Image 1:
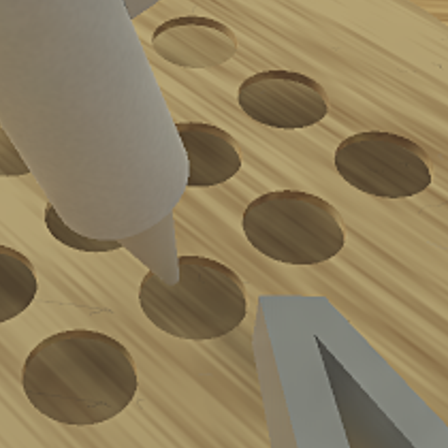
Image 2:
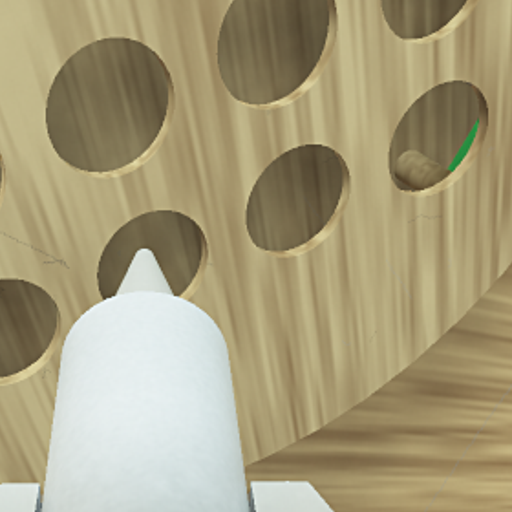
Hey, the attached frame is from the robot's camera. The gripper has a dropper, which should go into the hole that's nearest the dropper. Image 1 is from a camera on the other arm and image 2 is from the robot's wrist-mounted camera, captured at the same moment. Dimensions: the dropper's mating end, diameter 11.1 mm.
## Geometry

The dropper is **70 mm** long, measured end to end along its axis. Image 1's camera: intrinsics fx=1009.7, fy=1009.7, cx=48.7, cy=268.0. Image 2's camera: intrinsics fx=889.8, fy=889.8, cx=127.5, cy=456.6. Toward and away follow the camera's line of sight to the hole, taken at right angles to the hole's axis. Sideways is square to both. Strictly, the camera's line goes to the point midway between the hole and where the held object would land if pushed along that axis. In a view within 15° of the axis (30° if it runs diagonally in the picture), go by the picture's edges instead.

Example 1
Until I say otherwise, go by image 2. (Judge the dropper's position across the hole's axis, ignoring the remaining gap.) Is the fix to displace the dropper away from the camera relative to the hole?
Yes

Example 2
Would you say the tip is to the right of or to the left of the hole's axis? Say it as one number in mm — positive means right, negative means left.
-0.1

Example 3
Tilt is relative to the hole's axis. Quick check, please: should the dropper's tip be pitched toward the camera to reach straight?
Yes

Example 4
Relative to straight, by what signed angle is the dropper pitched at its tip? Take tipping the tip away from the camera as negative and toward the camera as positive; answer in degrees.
-14°

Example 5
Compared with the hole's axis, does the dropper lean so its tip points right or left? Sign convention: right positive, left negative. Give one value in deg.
17

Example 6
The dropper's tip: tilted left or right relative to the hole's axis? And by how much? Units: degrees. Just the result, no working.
right, 17 degrees

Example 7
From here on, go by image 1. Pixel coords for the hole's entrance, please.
(193, 296)

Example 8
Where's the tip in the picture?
(171, 278)

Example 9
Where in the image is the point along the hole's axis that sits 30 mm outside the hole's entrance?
(217, 127)

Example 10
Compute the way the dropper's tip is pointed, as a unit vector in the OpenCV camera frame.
[0.35, 0.50, 0.79]

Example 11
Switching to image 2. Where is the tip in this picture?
(144, 257)

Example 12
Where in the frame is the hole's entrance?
(153, 267)

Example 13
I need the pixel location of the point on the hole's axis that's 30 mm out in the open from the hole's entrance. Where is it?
(268, 401)

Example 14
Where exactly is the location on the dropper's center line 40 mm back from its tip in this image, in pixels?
(145, 474)

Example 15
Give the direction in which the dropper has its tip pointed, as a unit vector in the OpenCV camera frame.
[0.01, -0.63, 0.77]

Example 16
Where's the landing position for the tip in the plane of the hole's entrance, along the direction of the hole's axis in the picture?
(138, 250)

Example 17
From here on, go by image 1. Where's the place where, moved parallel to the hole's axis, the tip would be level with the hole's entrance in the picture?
(170, 287)

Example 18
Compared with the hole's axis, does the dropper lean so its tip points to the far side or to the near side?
far side

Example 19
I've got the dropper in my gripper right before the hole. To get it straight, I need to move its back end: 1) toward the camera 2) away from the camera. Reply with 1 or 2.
2
